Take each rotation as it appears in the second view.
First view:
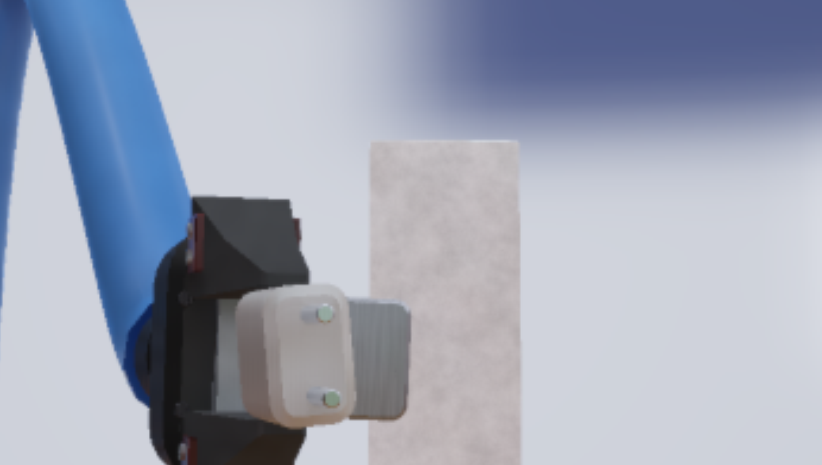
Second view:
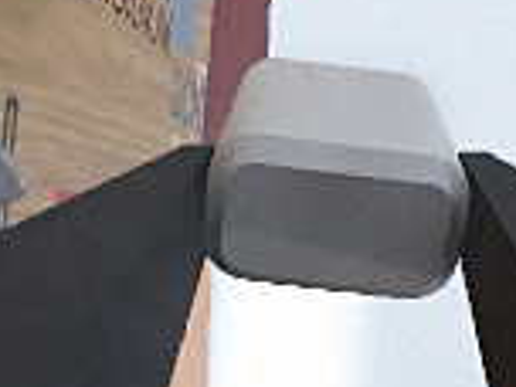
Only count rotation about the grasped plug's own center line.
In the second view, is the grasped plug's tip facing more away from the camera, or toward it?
away

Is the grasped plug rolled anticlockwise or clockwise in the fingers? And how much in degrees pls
6° clockwise
